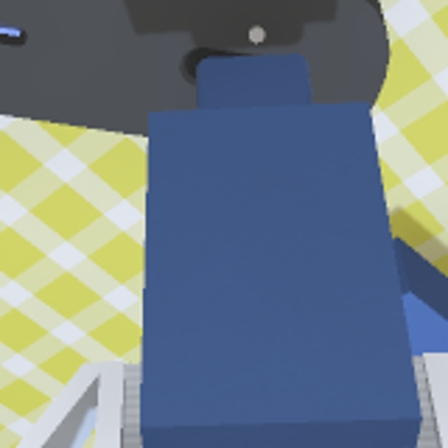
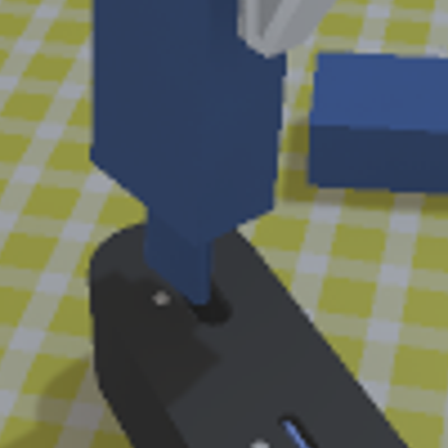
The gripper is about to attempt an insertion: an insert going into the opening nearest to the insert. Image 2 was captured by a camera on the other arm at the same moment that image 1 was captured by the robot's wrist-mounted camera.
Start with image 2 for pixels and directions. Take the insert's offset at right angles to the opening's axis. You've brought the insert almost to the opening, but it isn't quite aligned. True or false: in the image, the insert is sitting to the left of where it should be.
True
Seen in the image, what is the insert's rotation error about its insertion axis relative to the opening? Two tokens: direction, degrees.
anticlockwise 14
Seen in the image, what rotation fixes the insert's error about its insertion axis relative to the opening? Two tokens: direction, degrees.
clockwise 14
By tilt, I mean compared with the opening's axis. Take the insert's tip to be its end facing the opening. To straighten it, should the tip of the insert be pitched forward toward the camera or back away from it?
The tip should be pitched back away from the camera.
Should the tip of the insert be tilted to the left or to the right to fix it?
The tip should be tilted to the right.
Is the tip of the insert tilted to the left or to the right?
The tip is tilted to the left.
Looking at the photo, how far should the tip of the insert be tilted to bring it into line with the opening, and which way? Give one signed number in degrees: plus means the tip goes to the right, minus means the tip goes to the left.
4°
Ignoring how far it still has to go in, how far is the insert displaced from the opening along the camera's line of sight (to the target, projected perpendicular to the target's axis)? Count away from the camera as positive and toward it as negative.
-1 mm
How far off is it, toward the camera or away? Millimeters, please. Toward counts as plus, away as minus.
+1 mm
